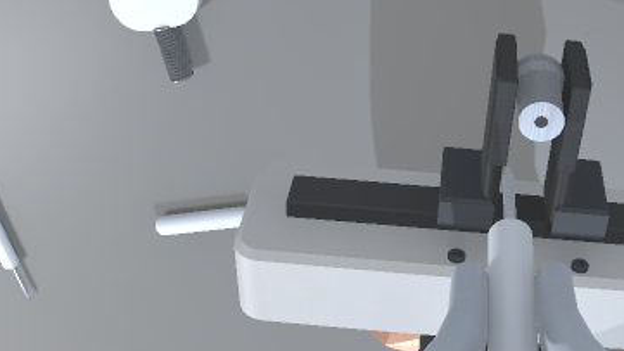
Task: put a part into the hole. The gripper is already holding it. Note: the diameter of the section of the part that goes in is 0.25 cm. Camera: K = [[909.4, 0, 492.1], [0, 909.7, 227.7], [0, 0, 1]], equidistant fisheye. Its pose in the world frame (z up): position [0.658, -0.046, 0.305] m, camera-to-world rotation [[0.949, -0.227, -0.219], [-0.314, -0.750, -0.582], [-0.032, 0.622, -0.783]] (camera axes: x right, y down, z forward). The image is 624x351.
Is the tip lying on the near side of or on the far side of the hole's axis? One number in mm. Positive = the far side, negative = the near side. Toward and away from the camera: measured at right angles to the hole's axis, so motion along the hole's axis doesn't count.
-3.9
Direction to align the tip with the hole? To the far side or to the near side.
far side
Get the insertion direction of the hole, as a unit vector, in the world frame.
[-0.03, 0.01, -1.00]
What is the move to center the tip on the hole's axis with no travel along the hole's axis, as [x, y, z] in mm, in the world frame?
[7.0, -5.9, -0.3]
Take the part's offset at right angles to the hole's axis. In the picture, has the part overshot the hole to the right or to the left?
It has overshot to the left.
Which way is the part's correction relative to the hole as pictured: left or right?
Right
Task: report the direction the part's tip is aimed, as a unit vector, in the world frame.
[-0.04, -0.01, -1.00]
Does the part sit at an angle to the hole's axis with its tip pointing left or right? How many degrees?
0 degrees
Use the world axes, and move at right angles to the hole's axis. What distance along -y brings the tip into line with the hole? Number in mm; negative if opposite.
+5.9
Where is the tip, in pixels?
[508, 167]
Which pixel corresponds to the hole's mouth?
[541, 122]
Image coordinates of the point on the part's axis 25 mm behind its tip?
[510, 237]
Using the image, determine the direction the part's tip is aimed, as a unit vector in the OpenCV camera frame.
[0.00, -0.61, 0.79]
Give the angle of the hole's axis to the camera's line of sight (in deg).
32 degrees
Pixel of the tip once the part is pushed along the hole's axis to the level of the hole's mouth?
[506, 110]
